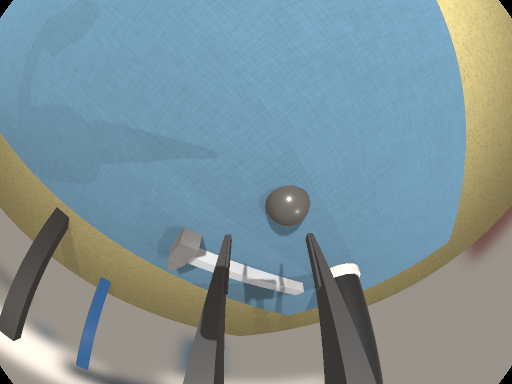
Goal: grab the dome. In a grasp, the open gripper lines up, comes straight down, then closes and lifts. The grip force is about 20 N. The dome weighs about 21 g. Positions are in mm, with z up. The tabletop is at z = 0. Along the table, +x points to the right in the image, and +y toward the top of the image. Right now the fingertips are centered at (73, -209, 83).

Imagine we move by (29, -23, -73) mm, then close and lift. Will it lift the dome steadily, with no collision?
No

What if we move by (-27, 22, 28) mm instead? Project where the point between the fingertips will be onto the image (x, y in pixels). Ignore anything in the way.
(217, 257)

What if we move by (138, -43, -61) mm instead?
(379, 210)
